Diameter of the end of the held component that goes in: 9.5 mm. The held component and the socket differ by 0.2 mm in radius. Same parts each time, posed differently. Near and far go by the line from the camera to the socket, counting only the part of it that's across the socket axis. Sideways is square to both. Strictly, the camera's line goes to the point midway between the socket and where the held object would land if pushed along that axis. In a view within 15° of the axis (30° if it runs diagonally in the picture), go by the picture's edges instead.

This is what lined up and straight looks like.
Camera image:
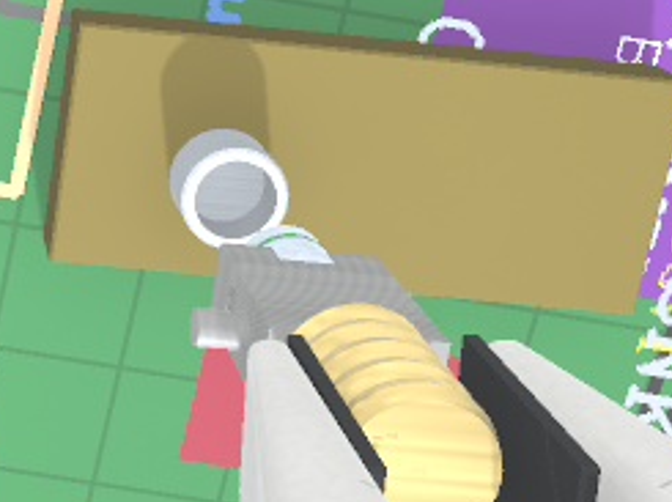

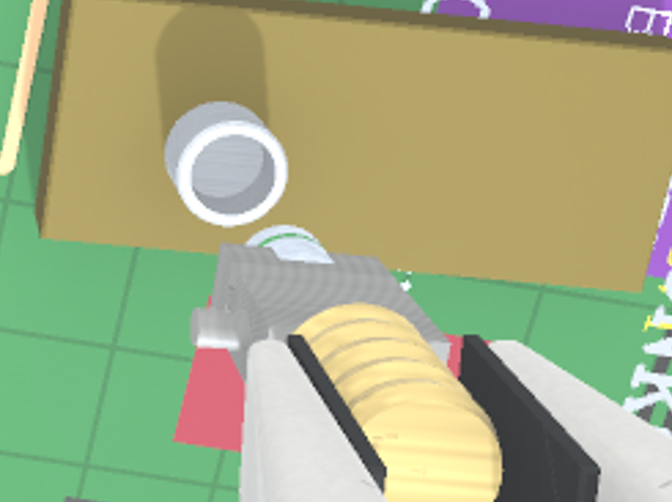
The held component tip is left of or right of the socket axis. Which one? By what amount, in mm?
right, 1.5 mm
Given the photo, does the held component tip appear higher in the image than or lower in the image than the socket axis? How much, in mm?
lower, 4.5 mm
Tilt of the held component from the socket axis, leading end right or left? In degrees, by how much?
0°
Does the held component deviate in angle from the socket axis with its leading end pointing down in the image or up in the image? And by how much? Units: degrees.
down, 1°
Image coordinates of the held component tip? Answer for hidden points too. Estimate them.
(277, 262)
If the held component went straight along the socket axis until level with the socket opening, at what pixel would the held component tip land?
(243, 211)

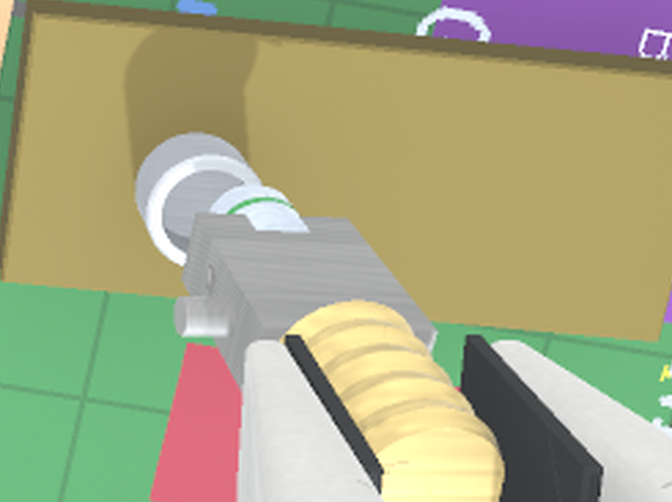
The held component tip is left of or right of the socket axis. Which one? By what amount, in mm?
right, 3.5 mm
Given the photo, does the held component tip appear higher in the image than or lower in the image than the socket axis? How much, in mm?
0.0 mm
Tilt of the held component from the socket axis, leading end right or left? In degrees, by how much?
left, 7°
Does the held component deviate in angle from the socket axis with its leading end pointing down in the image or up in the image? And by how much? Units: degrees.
up, 10°
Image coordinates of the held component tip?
(244, 218)
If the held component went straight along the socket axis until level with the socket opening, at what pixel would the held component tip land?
(241, 214)

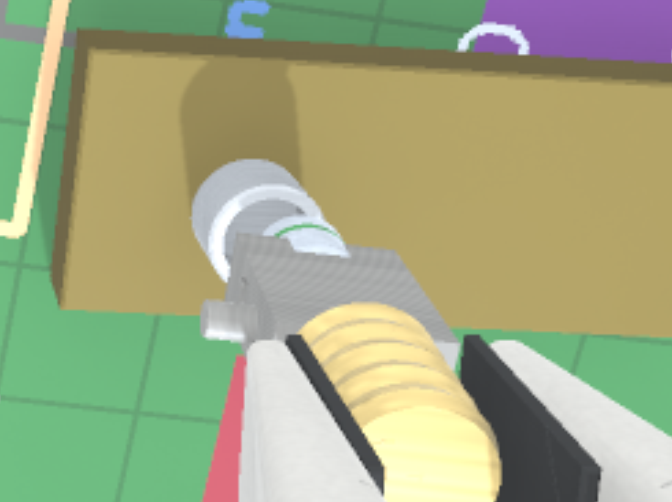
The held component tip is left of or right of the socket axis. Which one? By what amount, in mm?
right, 1.7 mm
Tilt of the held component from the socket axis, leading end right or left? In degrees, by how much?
right, 4°
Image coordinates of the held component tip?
(295, 251)
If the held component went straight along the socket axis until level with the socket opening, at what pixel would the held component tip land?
(288, 241)
